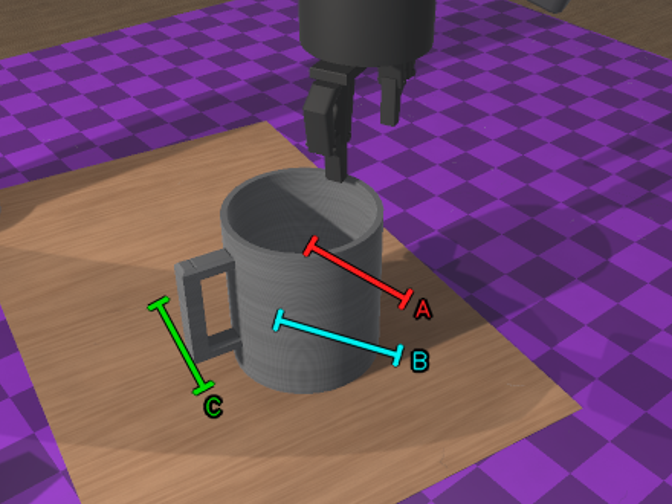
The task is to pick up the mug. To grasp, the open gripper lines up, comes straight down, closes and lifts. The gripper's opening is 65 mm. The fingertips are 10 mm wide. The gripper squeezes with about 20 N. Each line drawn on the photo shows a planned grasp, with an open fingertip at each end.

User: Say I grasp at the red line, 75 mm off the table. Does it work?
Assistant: Yes.
